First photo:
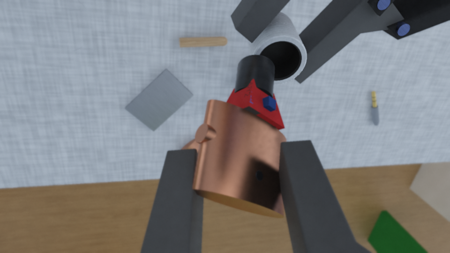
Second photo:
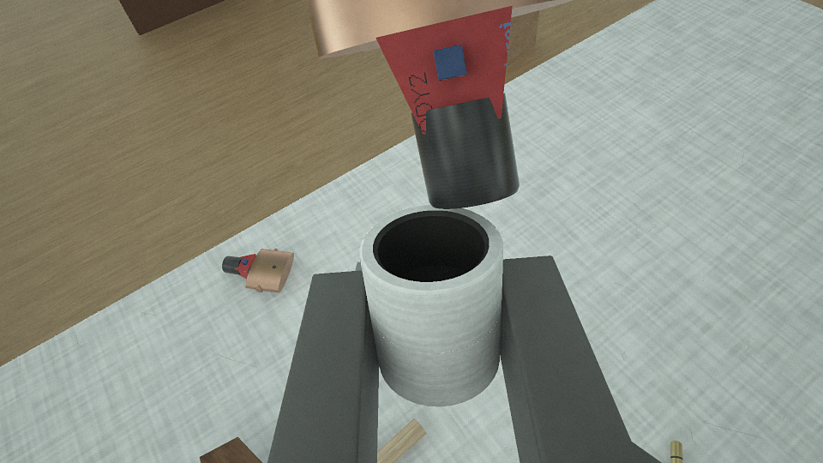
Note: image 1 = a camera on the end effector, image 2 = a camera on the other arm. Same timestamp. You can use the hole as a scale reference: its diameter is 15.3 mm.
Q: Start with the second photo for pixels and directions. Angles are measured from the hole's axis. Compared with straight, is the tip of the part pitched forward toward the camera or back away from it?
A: The tip is pitched forward toward the camera.

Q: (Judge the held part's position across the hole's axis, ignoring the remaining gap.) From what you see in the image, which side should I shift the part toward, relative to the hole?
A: The left

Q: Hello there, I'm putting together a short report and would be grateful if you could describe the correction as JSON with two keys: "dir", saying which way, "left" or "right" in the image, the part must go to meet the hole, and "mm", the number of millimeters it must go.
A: {"dir": "left", "mm": 6.6}

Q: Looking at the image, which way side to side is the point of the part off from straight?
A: Right

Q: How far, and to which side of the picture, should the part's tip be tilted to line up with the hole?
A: 8.4° to the left

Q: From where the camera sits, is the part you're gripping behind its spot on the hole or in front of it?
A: Behind

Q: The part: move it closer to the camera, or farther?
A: Closer

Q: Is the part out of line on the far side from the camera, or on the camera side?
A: On the far side from the camera, 6.2 mm.
